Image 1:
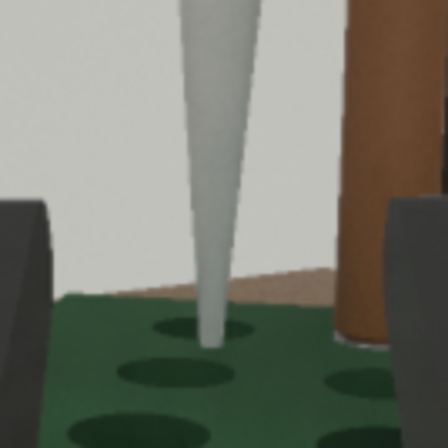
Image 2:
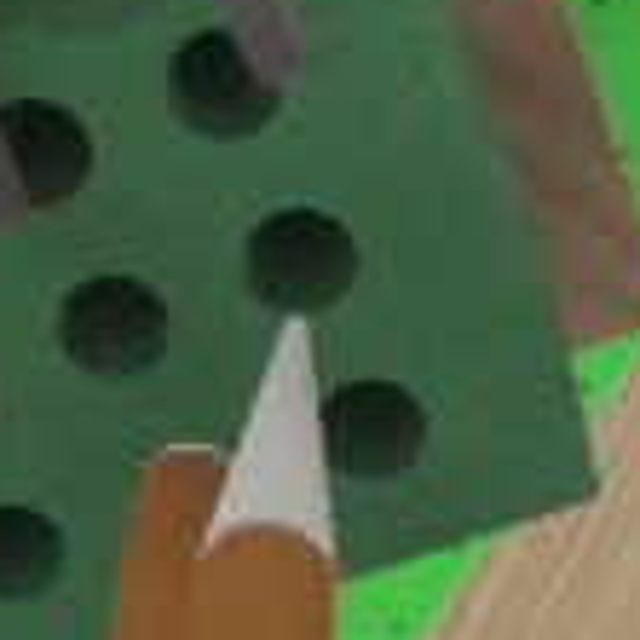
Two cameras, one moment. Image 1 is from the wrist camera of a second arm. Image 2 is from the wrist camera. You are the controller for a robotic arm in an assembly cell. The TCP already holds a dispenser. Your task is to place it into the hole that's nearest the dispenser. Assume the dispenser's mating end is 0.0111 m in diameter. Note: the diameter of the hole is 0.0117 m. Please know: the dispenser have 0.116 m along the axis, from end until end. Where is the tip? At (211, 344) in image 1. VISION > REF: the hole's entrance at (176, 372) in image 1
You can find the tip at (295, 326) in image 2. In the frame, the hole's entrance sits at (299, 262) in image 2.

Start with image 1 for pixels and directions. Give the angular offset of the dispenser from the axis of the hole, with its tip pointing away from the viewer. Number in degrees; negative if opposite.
4
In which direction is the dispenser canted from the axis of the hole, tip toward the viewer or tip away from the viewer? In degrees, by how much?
Away, 4°
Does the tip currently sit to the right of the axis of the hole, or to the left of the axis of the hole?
Right
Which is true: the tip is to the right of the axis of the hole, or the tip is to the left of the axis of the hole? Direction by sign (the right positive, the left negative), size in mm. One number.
3.4
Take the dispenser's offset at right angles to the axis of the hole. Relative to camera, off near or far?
Far
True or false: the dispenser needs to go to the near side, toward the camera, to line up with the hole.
True
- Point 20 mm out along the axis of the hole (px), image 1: (181, 165)
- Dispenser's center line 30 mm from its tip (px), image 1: (218, 44)
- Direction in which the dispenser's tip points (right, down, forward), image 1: [-0.03, 0.98, 0.19]
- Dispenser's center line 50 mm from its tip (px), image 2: (267, 563)
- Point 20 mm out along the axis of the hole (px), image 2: (296, 351)
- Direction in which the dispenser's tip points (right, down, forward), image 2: [0.03, -0.28, 0.96]
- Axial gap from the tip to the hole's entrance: 1.6 mm
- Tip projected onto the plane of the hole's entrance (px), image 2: (296, 320)
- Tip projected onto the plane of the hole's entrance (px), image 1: (210, 359)
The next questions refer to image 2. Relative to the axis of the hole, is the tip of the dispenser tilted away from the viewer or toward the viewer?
Away
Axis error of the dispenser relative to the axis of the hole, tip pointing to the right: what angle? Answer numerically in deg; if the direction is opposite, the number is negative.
2
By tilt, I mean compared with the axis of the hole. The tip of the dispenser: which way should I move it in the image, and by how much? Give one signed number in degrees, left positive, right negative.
2°
